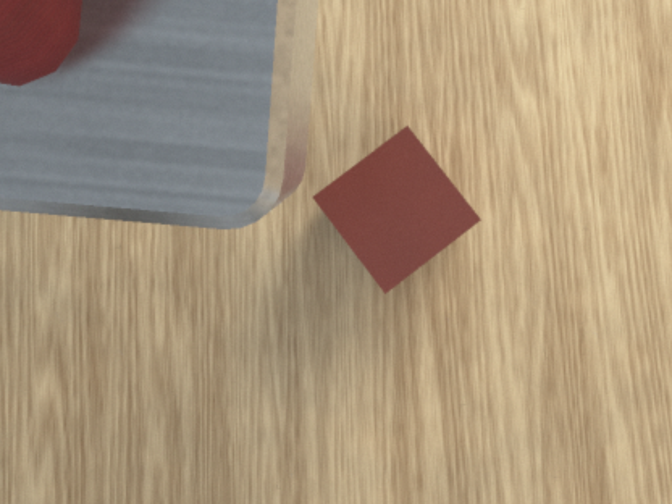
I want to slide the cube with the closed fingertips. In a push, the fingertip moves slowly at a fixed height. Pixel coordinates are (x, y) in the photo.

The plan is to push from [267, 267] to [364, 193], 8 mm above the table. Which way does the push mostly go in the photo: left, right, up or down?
right

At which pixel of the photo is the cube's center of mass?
[394, 213]

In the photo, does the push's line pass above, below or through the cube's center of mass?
Above it

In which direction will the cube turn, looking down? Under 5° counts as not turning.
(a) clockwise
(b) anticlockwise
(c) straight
a
